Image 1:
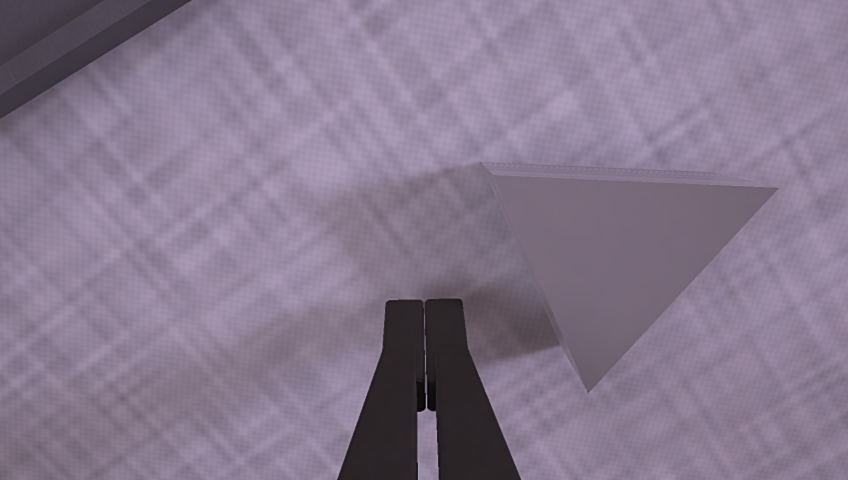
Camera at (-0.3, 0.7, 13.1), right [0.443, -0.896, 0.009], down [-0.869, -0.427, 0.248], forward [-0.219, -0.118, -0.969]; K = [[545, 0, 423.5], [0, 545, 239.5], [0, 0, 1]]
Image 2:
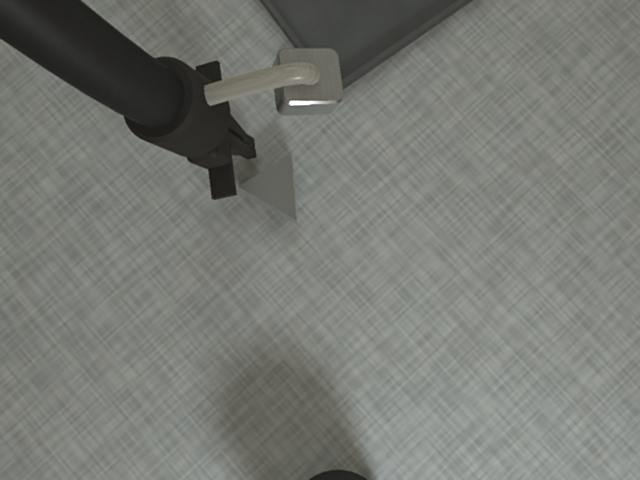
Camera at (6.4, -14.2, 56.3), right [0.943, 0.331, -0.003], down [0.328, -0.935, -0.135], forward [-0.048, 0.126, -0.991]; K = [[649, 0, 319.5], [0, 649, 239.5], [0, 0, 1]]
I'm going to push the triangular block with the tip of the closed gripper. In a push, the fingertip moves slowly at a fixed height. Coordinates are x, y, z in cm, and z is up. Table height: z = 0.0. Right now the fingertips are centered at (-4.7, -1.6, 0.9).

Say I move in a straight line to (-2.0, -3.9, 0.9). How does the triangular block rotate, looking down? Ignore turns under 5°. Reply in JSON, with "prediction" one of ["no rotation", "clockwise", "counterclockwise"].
{"prediction": "no rotation"}
